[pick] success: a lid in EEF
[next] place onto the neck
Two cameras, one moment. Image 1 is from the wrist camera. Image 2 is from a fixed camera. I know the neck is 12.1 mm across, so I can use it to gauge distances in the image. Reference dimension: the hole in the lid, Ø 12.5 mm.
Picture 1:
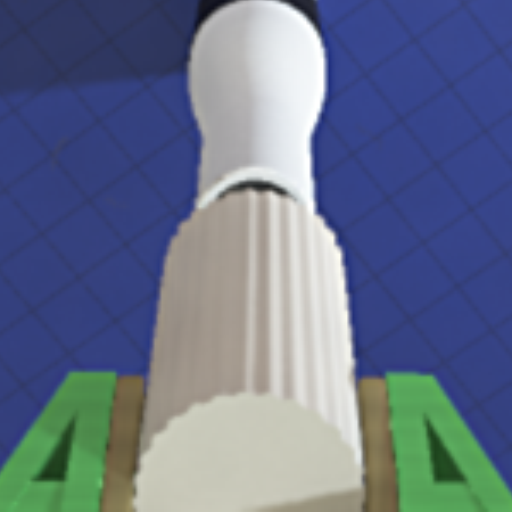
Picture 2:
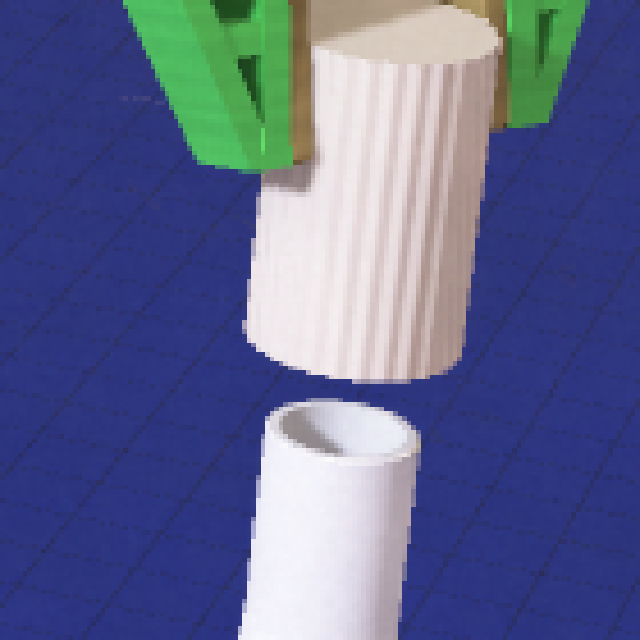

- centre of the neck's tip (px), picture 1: [254, 225]
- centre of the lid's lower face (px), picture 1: [253, 273]
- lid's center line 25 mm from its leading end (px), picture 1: [249, 493]
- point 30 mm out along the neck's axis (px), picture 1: [251, 464]
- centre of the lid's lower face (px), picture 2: [353, 339]
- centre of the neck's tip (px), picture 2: [343, 429]
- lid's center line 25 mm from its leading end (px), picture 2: [389, 33]
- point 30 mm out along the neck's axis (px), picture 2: [385, 65]
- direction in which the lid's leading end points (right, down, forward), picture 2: [-0.08, 0.93, 0.35]
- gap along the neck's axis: 7.5 mm
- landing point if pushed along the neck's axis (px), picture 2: [342, 429]
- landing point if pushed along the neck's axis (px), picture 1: [254, 225]
